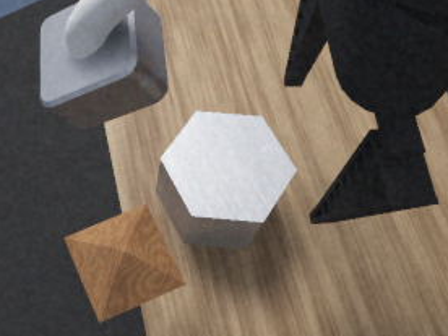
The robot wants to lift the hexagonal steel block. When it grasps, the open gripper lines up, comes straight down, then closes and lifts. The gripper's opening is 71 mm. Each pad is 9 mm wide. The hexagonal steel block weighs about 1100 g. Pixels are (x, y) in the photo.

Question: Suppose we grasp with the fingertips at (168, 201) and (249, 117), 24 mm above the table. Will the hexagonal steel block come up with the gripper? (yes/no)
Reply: no
